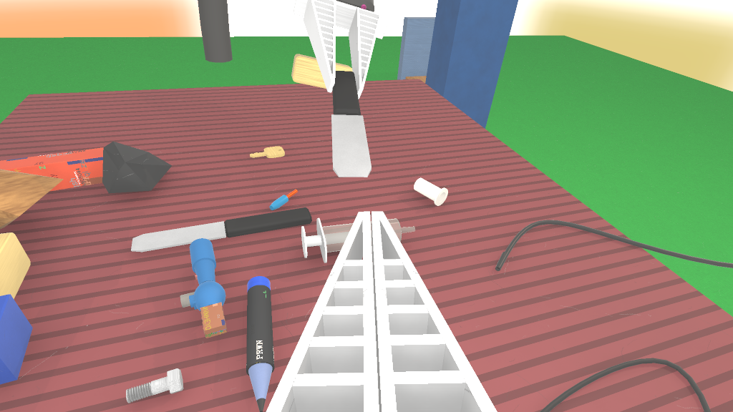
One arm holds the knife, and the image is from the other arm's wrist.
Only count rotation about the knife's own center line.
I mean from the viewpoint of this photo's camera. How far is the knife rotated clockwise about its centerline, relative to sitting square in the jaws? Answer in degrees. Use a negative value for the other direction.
-13
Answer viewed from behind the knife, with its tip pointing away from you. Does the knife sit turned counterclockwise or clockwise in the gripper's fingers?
Clockwise
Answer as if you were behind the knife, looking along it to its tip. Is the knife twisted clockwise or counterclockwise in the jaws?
Clockwise
